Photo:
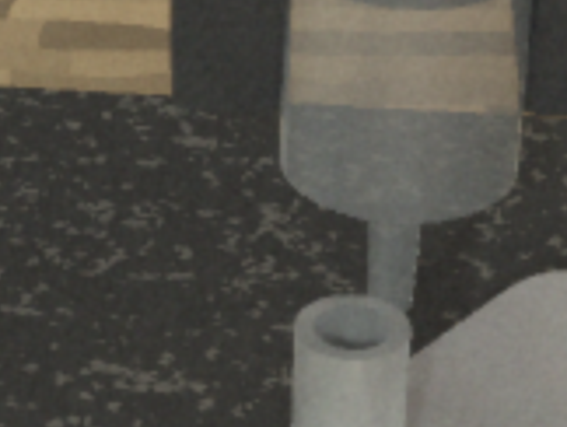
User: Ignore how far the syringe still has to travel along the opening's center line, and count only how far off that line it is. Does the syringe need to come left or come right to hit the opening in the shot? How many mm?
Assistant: Left, 3.4 mm
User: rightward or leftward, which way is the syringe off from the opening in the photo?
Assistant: rightward
